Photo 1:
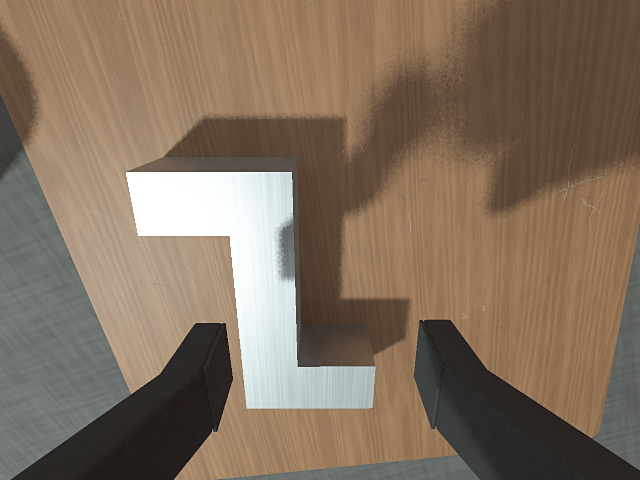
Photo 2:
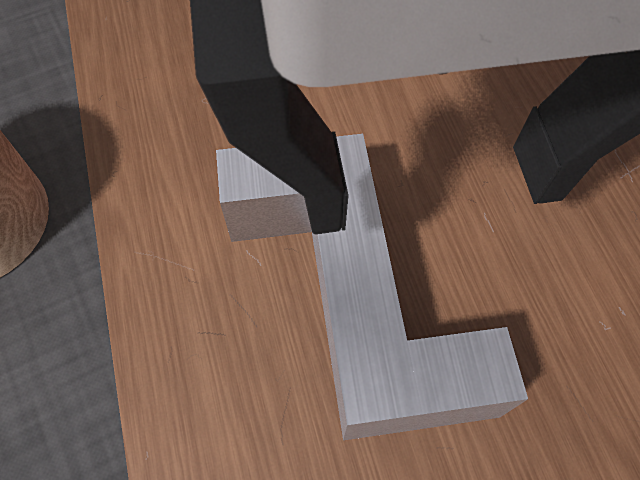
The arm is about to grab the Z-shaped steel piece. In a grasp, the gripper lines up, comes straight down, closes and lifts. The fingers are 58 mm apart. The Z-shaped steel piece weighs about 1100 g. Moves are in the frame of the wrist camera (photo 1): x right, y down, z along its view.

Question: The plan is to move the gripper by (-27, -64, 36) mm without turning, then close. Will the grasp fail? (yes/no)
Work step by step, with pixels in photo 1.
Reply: Open fingertips: (184, 168) and (326, 166)
Their height above the table: 10 mm
Way in: a finger hits the Z-shaped steel piece at (166, 208).
Answer: yes

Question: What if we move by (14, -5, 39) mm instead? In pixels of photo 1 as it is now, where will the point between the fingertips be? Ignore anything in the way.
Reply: (356, 310)

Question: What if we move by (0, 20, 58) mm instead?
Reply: (322, 354)
